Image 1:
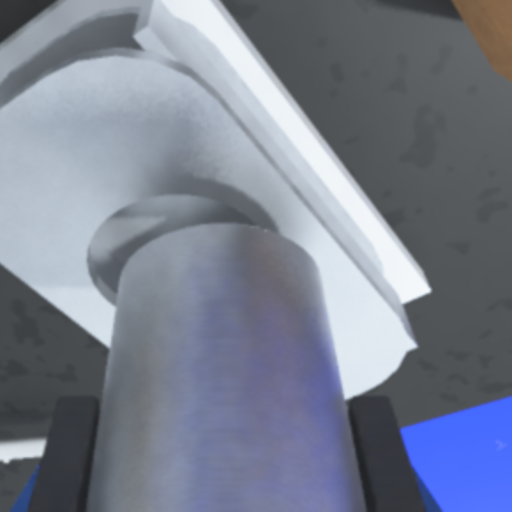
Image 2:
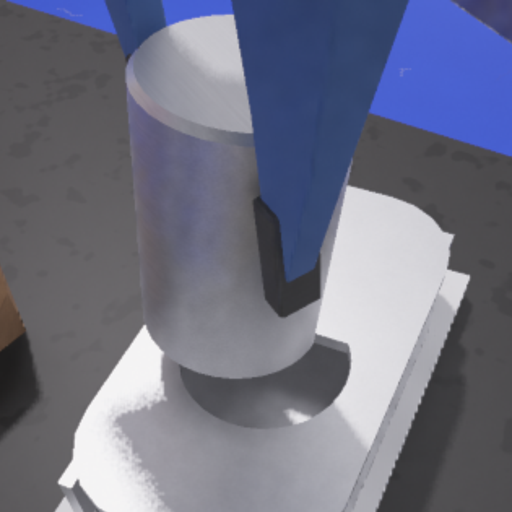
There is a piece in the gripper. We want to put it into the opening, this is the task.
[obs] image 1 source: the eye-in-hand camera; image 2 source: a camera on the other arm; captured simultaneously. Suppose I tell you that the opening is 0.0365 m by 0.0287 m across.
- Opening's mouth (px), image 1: (180,266)
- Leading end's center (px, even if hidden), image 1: (220,284)
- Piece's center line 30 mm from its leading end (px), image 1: (224,475)
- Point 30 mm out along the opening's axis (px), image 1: (170,423)
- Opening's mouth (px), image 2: (264,357)
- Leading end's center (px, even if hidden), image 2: (231,316)
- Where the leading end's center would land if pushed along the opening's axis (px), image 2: (233,339)
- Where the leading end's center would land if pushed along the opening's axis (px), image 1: (219,254)
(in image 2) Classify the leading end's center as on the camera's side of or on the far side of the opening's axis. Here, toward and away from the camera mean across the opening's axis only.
Far side
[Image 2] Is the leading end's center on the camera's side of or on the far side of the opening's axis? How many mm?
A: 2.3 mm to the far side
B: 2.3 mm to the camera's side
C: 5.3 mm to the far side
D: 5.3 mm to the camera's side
C
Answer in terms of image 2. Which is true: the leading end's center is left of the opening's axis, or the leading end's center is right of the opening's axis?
Left
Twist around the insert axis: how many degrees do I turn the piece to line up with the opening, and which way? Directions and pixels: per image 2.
36°, counterclockwise
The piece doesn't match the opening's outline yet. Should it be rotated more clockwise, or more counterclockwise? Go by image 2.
It should be rotated more counterclockwise.
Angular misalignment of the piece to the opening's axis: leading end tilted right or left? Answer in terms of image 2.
Left
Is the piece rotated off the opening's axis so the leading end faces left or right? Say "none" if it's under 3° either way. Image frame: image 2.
Left
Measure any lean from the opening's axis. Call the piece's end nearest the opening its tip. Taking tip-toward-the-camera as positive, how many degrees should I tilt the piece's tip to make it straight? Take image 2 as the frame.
-3 degrees
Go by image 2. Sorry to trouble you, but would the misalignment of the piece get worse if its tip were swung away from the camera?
No
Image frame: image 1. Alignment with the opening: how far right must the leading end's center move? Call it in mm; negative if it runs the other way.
-7.7
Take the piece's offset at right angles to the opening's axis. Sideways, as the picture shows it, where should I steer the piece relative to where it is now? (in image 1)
Further left
